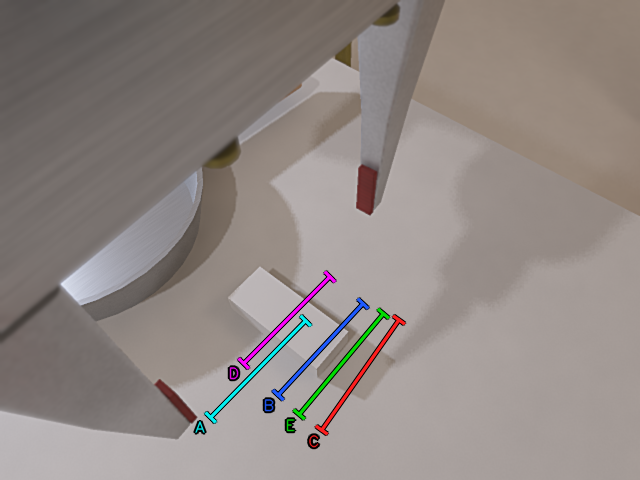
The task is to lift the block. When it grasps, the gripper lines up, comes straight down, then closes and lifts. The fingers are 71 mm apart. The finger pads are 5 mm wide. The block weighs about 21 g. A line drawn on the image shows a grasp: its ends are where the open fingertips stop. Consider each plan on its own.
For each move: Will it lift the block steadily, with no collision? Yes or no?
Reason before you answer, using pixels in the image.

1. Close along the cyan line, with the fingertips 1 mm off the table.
Open fingertips: (210, 417) and (305, 320)
Way in: a finger hits the block at (303, 306).
Answer: No

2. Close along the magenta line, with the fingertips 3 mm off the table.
Open fingertips: (243, 363) and (329, 276)
Way in: clear.
The fingers overlap it by 11 mm from their tips.
Width at the pads: 25 mm
Once gripped, the pads press on it head-on.
Weight: about 21 g
Center of mass: (287, 319), 2 mm horizontally from the middle of where it's gripped
The pads can hold that.
Answer: Yes
